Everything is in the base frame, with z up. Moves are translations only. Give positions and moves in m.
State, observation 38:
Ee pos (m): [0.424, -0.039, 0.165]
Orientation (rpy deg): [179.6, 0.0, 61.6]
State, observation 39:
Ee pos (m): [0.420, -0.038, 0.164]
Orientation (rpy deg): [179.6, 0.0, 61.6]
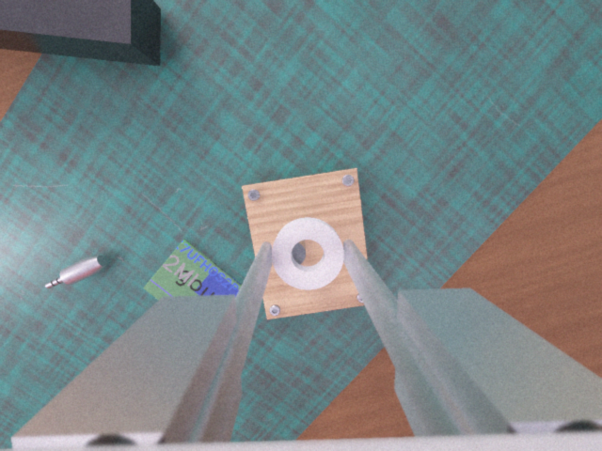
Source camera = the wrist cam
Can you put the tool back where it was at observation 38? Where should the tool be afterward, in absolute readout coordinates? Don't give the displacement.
[0.424, -0.039, 0.165]

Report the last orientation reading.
[179.6, 0.0, 61.6]
